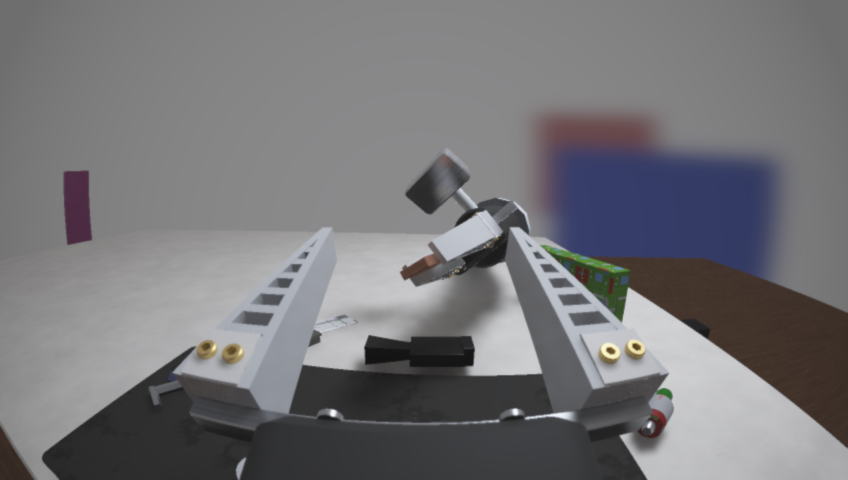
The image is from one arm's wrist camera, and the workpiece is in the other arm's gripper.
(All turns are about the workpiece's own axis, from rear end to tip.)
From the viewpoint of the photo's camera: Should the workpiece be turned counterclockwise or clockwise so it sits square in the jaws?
Counterclockwise
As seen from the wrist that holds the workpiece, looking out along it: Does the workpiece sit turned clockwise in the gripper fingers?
No
